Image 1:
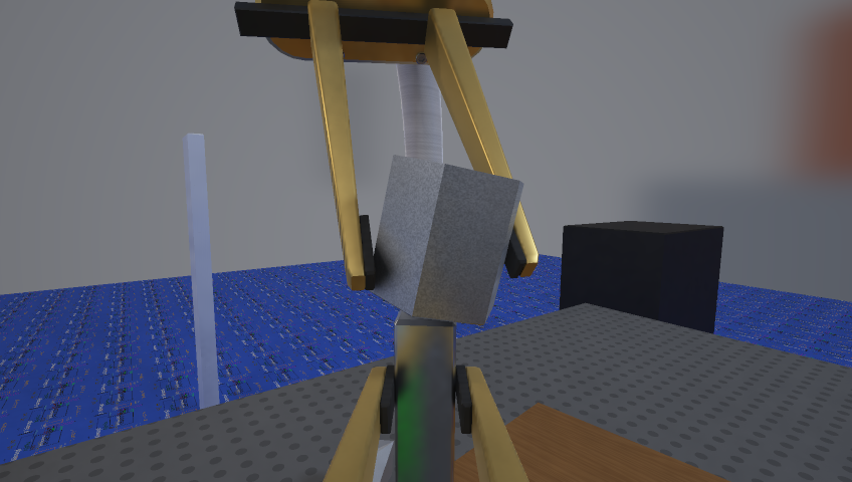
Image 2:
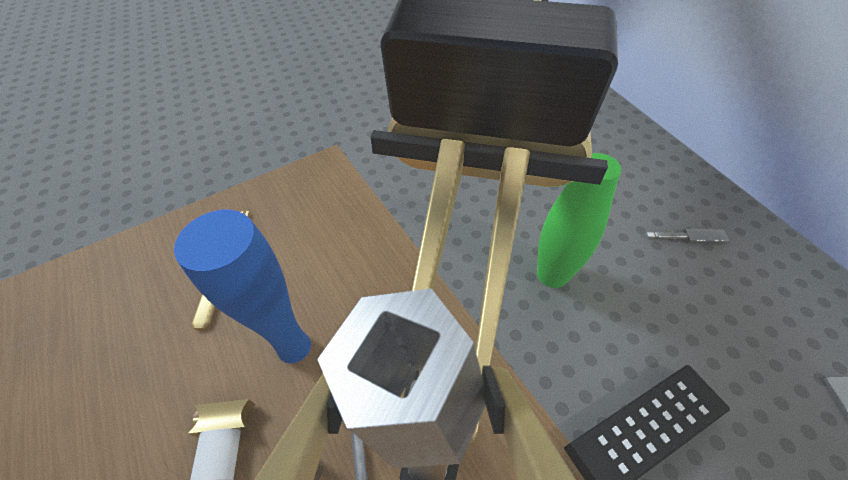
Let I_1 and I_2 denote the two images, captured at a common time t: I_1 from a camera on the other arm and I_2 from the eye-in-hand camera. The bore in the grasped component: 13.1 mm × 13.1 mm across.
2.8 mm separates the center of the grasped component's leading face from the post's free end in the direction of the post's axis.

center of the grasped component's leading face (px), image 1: (432, 299)
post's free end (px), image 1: (426, 311)
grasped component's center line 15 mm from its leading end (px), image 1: (447, 231)
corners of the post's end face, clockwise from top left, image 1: (405, 303), (452, 304), (451, 320), (398, 319)
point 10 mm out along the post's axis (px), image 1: (427, 265)
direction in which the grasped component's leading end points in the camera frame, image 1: [-0.21, 0.97, 0.16]
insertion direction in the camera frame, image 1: [0.00, 0.99, 0.14]
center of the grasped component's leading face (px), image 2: (425, 405)
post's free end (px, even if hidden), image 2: (430, 411)
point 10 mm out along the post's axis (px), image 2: (430, 398)
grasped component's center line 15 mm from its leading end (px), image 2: (410, 379)
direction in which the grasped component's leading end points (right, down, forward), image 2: [0.21, 0.65, 0.73]
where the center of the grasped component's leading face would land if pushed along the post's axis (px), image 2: (425, 409)
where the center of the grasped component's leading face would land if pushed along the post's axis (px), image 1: (432, 311)
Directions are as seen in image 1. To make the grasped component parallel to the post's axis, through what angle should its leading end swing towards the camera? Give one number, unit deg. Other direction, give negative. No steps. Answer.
1
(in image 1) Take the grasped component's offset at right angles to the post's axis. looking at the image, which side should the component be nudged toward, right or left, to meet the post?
left
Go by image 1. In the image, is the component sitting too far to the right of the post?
Yes
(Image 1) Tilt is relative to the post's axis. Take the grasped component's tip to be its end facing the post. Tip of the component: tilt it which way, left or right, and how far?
12° to the right
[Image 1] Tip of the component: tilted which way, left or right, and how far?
12° to the left
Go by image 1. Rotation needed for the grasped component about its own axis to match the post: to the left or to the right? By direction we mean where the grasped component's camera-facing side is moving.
right
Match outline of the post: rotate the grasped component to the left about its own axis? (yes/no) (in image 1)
no
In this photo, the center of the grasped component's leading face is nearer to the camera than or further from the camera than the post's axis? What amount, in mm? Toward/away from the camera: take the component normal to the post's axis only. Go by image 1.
0.3 mm nearer
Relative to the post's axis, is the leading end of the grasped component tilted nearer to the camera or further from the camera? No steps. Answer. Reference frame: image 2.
nearer
